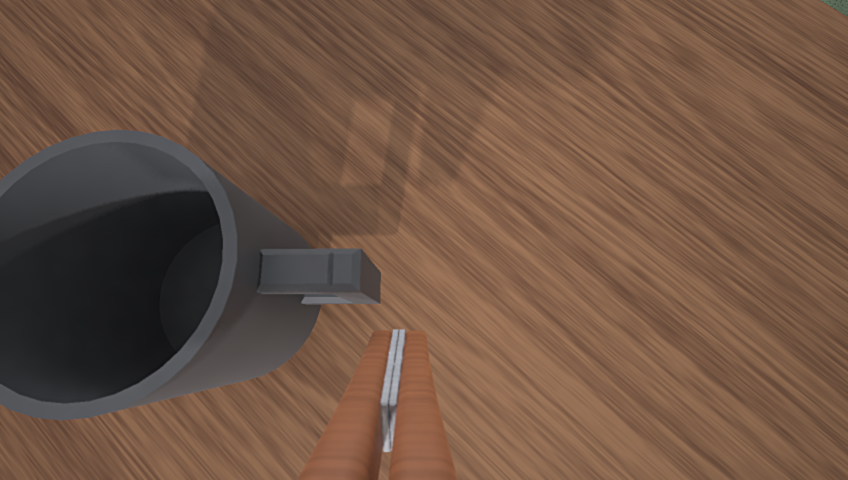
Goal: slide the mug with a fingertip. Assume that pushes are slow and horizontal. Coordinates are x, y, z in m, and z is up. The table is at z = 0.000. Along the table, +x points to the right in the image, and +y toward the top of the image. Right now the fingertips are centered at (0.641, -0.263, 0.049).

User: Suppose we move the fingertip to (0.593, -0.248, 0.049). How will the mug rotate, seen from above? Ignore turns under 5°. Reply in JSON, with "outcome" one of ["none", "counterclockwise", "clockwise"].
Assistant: {"outcome": "none"}

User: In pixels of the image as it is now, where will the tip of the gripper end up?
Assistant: (242, 299)

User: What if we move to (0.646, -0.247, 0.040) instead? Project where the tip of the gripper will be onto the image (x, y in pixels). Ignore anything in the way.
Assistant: (419, 298)

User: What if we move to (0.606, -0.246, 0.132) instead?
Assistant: (9, 210)

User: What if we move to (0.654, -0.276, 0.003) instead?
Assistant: (442, 379)

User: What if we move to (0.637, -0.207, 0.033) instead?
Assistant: (394, 189)

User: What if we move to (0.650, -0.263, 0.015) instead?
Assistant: (430, 346)
